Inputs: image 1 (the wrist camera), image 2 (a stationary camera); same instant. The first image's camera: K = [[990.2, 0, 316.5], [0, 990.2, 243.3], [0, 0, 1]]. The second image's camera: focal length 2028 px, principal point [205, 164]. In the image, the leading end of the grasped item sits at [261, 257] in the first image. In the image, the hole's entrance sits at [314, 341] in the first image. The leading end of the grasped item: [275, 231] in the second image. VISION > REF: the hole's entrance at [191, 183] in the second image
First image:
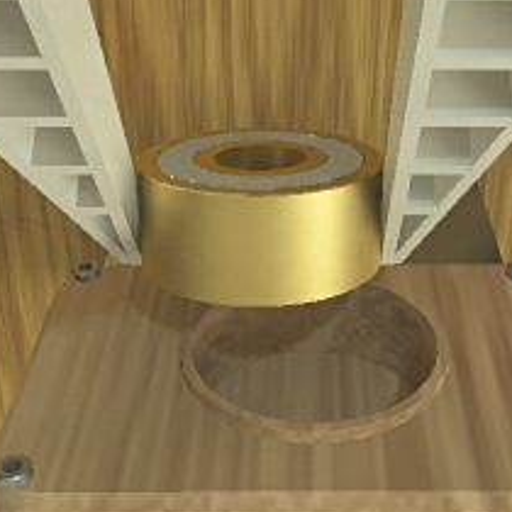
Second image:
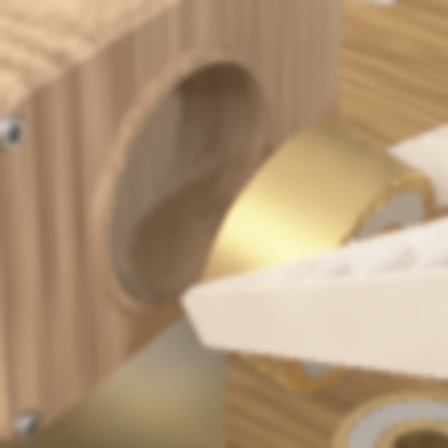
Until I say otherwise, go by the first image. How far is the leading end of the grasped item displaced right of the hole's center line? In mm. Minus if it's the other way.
-8.8
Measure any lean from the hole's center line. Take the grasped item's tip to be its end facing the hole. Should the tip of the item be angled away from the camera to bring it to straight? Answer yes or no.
yes
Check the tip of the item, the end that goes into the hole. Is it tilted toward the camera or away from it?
Toward the camera
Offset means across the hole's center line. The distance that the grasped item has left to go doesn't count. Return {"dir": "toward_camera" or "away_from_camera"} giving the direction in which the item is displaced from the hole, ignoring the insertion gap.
{"dir": "away_from_camera"}
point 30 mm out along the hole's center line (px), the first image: [315, 183]
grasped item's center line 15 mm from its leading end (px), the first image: [260, 174]
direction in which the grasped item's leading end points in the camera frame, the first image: [0.00, 0.94, 0.35]
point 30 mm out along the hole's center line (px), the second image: [345, 248]
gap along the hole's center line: 10.4 mm
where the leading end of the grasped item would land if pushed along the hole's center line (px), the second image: [224, 209]
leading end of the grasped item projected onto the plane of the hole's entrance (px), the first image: [263, 307]
